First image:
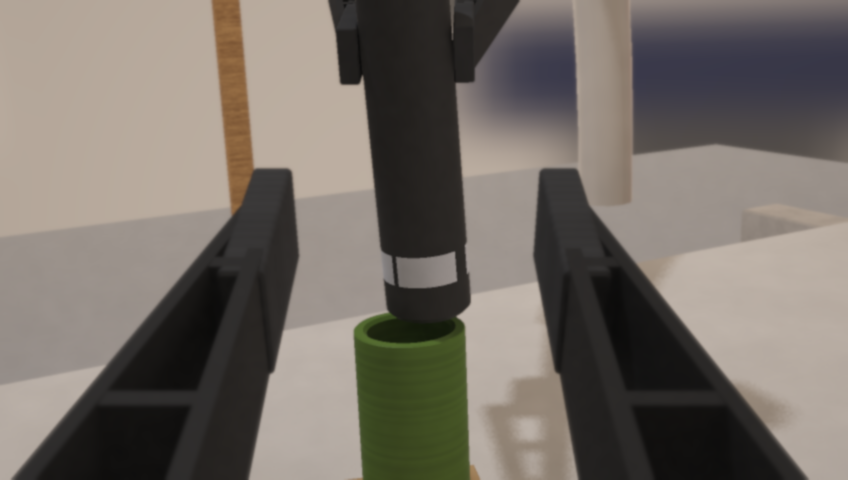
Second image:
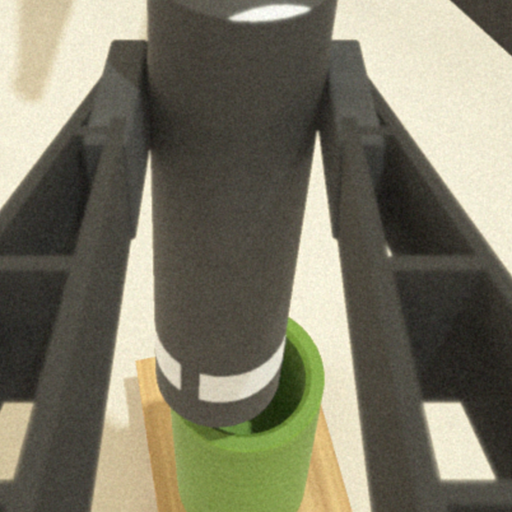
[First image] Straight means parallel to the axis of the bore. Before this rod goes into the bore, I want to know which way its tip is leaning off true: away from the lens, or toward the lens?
Away from the lens
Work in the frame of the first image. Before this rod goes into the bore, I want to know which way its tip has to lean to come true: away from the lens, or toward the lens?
Toward the lens
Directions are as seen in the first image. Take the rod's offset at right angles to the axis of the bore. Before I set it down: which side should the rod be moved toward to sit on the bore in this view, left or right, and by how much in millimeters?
Left, 7 millimeters
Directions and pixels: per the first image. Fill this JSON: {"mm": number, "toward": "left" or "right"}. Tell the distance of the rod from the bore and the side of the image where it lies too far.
{"mm": 7, "toward": "right"}
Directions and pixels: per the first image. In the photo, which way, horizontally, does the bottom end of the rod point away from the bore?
Right
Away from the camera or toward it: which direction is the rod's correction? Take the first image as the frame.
Toward the camera.
